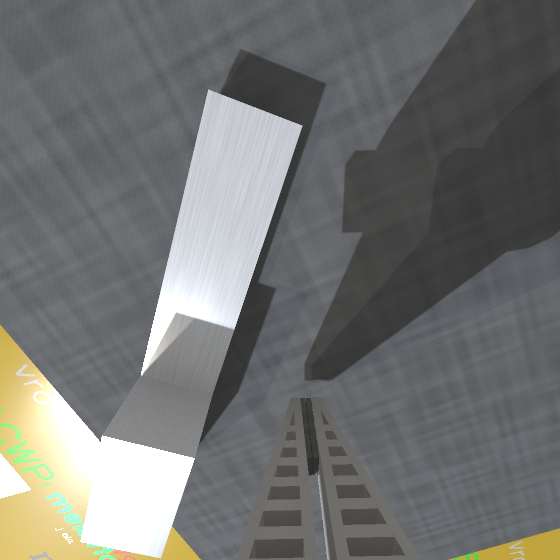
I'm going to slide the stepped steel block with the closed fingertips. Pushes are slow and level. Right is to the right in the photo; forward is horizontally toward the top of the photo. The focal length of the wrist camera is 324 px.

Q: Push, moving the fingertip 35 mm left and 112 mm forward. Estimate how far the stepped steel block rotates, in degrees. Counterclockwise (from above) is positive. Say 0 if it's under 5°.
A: 17

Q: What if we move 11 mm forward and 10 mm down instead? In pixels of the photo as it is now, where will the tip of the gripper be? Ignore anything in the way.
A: [304, 371]

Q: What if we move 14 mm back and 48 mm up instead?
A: [316, 547]

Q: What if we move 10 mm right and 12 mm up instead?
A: [331, 426]

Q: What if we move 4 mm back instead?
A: [304, 413]

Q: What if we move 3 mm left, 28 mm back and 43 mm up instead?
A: [305, 559]
